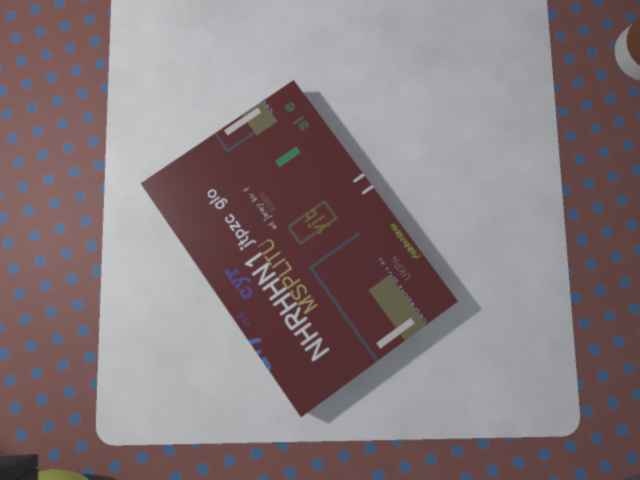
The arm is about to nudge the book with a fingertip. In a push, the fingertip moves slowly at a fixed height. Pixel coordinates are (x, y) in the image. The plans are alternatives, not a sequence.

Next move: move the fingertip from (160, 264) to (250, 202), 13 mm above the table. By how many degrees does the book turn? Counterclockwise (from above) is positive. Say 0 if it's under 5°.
-24

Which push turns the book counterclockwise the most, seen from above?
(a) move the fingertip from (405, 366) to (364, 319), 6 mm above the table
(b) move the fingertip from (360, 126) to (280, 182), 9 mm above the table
(b)

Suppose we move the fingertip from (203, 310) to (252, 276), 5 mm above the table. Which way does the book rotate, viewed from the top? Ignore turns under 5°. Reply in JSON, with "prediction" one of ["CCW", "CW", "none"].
{"prediction": "none"}

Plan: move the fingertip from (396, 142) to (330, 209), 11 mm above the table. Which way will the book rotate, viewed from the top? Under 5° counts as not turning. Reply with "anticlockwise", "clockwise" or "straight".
straight

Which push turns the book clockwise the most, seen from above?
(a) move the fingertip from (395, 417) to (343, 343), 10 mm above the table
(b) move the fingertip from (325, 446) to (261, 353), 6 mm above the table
(b)

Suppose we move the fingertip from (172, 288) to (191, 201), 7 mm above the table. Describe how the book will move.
It slides, and turns clockwise by about 15° (seen from above).

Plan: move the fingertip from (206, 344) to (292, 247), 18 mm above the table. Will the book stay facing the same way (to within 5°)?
Yes.

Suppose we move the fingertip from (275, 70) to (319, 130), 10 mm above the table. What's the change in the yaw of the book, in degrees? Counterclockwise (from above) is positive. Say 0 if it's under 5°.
-13

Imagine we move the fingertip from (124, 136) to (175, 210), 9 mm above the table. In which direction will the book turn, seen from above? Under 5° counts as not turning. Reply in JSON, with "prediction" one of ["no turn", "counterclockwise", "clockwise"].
{"prediction": "counterclockwise"}

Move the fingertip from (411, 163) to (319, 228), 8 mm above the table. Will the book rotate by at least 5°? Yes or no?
No

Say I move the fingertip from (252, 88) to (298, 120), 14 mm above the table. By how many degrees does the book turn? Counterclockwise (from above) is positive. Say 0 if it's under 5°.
-12
